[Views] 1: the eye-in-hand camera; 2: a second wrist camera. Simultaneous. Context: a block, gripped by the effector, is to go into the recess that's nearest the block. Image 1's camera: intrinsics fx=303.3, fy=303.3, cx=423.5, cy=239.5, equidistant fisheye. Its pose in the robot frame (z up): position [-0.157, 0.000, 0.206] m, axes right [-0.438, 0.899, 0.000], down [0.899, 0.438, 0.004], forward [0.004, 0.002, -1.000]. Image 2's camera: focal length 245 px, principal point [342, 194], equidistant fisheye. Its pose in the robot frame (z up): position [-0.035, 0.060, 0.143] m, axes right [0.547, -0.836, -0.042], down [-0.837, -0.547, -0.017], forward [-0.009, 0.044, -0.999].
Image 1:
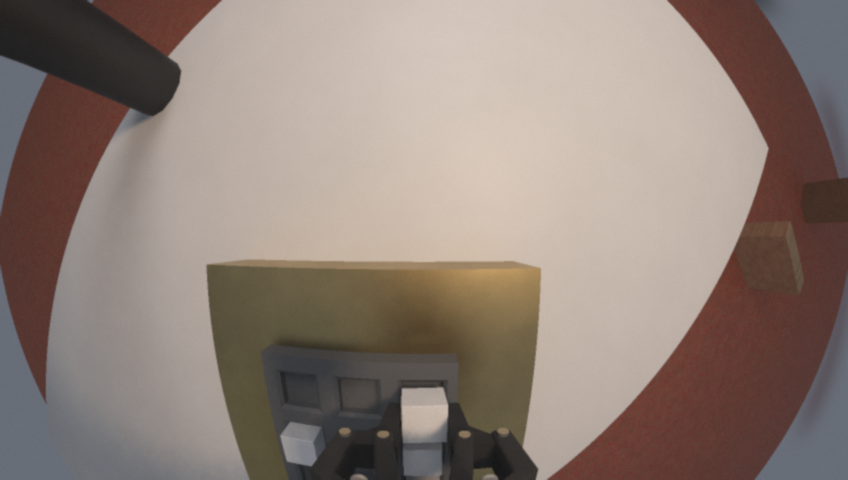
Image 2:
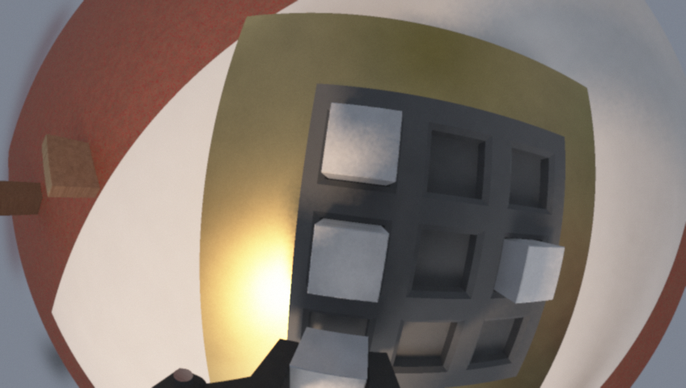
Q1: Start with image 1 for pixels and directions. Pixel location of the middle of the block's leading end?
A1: [422, 405]
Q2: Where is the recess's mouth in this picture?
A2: [422, 401]
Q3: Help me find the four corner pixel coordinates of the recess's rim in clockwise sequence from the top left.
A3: [401, 383], [443, 383], [442, 417], [402, 417]
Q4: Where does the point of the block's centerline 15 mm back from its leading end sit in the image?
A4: [424, 419]
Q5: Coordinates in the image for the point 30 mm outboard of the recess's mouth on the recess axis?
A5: [422, 434]
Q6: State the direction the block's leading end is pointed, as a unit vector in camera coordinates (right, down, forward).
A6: [-0.05, 0.07, 1.00]
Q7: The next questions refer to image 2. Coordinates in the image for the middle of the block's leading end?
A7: [334, 354]
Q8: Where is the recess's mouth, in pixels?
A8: [335, 343]
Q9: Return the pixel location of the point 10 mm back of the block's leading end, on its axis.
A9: [329, 373]
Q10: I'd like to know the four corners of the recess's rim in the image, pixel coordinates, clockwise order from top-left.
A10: [308, 313], [370, 321], [360, 367], [304, 360]
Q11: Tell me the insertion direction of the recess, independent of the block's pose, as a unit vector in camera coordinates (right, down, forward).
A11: [0.04, 0.02, 1.00]
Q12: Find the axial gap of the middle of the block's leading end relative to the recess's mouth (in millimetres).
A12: 5.9
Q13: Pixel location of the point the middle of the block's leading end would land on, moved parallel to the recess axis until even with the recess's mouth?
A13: [335, 345]
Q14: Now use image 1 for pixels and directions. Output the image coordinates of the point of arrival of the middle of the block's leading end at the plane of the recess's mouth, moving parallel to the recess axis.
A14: [422, 399]
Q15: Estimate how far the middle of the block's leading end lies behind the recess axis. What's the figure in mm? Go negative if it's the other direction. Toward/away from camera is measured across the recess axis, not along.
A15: -1.0
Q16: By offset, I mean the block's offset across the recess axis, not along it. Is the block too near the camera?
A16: Yes
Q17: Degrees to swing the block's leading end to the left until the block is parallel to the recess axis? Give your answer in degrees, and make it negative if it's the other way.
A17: -3.0
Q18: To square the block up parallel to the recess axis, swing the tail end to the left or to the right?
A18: Left
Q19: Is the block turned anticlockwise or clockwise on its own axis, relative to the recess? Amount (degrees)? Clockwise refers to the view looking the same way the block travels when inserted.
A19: 0.0°
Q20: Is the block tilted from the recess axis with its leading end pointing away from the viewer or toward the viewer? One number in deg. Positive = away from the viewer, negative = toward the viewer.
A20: 4.0
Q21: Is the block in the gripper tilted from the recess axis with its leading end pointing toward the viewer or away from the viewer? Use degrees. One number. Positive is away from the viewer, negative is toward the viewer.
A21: 4.0
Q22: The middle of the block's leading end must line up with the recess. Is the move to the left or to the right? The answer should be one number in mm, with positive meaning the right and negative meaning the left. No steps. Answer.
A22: 0.0
